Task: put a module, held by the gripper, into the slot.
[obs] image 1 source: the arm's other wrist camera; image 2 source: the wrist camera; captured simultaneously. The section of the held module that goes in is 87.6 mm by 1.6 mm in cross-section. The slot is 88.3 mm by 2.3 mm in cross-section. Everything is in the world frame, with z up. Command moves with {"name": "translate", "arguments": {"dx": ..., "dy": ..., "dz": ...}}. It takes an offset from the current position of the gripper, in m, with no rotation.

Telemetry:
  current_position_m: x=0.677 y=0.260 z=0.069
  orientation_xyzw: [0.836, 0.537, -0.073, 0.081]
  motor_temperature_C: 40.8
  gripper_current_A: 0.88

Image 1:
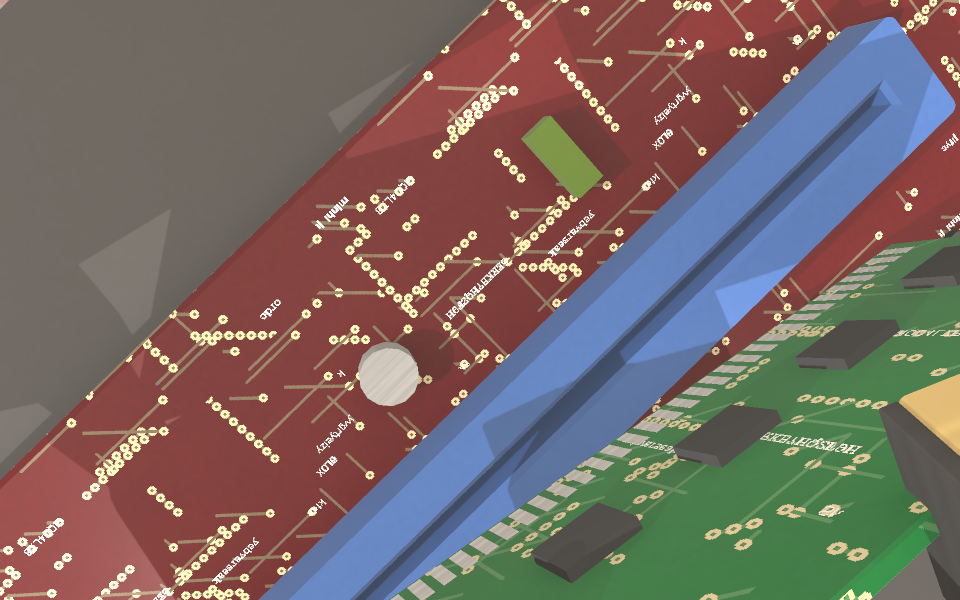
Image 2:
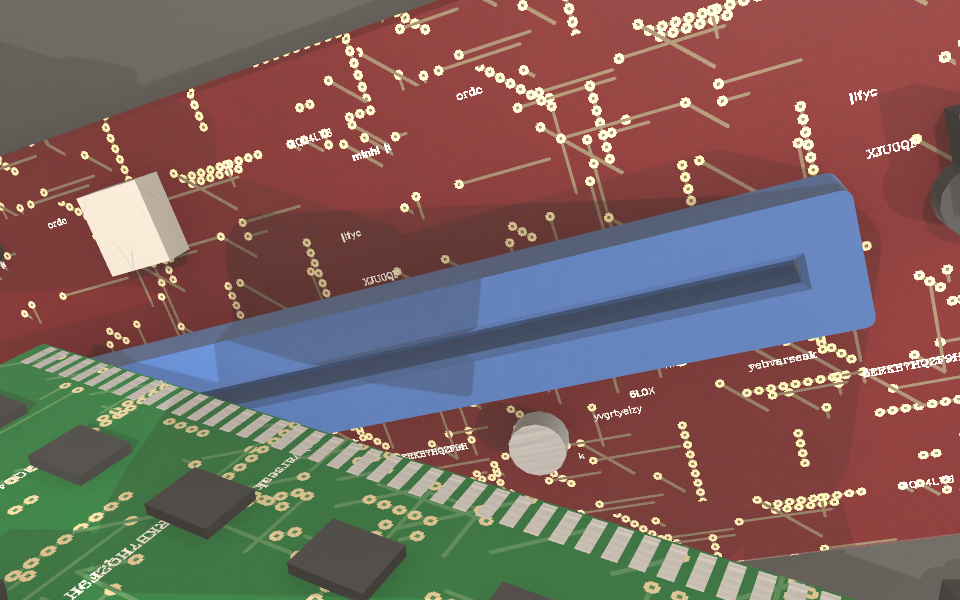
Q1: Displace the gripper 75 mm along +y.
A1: {"name": "translate", "arguments": {"dx": 0.000, "dy": 0.075, "dz": 0.000}}
